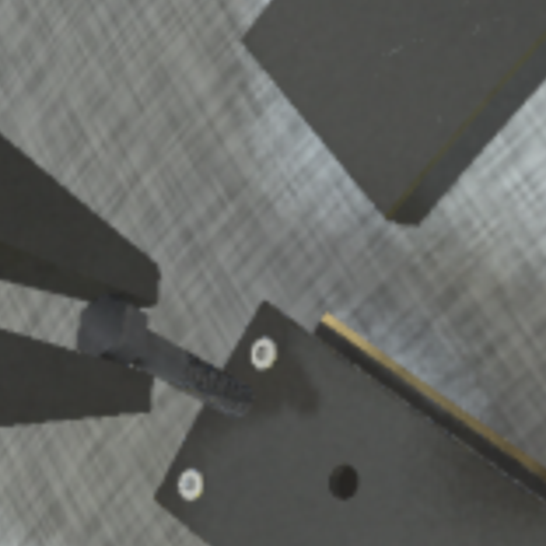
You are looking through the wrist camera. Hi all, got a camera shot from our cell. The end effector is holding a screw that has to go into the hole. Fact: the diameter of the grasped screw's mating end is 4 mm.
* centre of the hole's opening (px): (343, 482)
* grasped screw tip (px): (239, 400)
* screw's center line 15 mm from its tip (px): (166, 361)
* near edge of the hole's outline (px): (358, 485)
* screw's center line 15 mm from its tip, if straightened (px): (160, 381)
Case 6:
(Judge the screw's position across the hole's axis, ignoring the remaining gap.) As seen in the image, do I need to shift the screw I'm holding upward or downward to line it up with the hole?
downward
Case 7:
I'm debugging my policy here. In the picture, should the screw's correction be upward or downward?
Downward
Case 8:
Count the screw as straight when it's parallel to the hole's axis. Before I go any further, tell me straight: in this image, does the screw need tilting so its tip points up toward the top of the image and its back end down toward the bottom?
Yes
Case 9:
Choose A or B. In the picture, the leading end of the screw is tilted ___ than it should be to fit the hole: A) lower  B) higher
A
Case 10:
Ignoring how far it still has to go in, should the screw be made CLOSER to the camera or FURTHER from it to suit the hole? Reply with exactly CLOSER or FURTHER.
FURTHER
